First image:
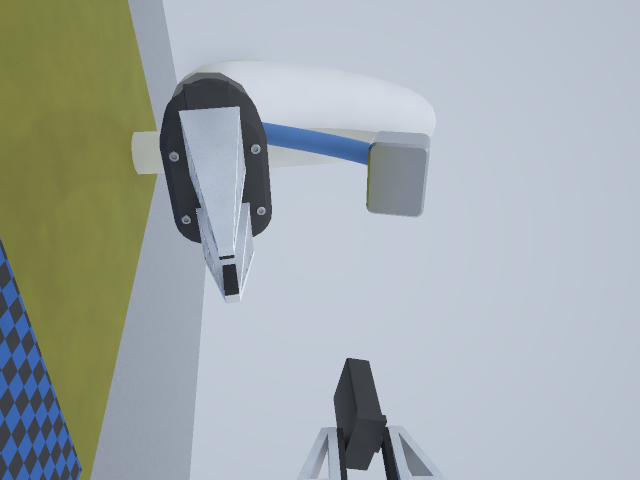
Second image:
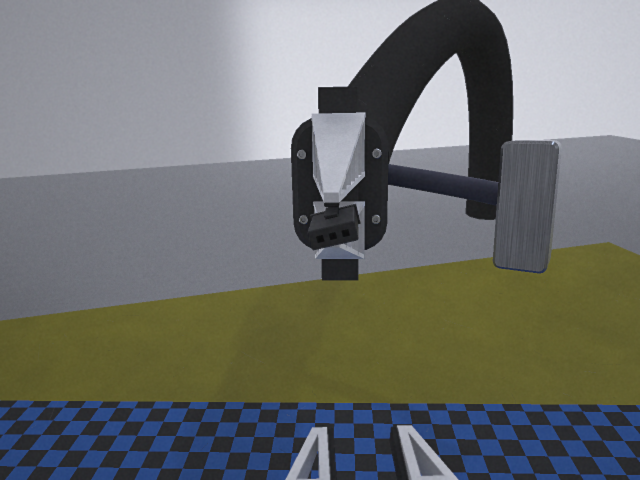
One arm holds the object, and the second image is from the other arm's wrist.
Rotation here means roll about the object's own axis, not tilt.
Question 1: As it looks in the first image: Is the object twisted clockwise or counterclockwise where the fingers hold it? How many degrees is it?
13° clockwise
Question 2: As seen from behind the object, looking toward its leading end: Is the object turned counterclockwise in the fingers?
no
